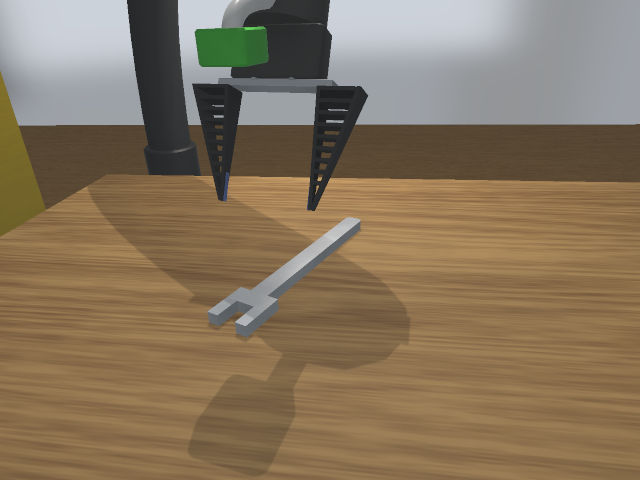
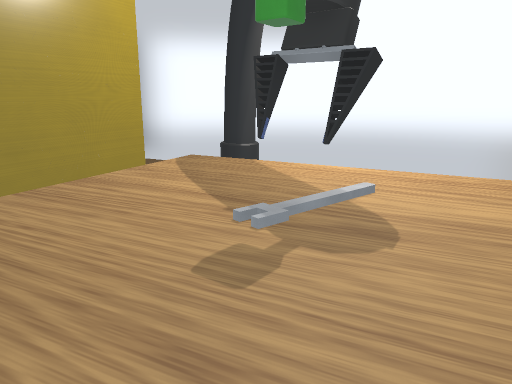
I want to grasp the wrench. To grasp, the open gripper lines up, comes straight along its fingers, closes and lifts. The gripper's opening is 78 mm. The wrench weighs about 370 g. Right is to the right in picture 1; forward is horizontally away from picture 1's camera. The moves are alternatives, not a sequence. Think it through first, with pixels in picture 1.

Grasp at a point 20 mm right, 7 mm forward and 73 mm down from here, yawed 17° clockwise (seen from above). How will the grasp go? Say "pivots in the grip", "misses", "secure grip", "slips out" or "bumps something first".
Open fingertips: (263, 262) and (327, 286)
Their height above the table: 4 mm
Way in: clear.
The fingers overlap it by 9 mm from their tips.
Width at the pads: 18 mm
Once gripped, the pads press on it about 5° from head-on.
Weight: about 370 g
Center of mass: (296, 268)
The pads can hold that.
Answer: secure grip

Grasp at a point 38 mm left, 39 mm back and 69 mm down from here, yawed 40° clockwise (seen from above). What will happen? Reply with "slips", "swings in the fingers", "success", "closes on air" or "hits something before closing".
Open fingertips: (209, 279) and (239, 323)
Their height above the table: 7 mm
Way in: a finger hits the wrench at (244, 319).
Answer: hits something before closing

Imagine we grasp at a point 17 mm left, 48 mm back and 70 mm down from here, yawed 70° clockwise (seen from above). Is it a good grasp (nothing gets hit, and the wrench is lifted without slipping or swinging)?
Open fingertips: (238, 335) and (252, 281)
Their height above the table: 6 mm
Way in: clear.
The fingers overlap it by 6 mm from their tips.
Width at the pads: 52 mm
Once gripped, the pads press on it about 35° from head-on.
Weight: about 370 g
Center of mass: (296, 268)
That's more twist than the pads can resist.
Answer: No

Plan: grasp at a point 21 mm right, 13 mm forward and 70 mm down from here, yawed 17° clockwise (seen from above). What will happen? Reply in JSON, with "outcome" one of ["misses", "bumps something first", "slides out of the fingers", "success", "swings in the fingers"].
Open fingertips: (265, 256) and (328, 279)
Their height above the table: 7 mm
Way in: clear.
The fingers overlap it by 5 mm from their tips.
Width at the pads: 18 mm
Once gripped, the pads press on it about 5° from head-on.
Weight: about 370 g
Center of mass: (296, 268)
The pads can hold that.
Answer: {"outcome": "success"}

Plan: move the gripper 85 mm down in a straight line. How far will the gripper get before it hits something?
Path of the gripper's tip: (265, 205) to (273, 289)
Height above the table: 76 mm to -9 mm
After 76 mm, a finger hits the table at (235, 274).
Answer: About 76 mm
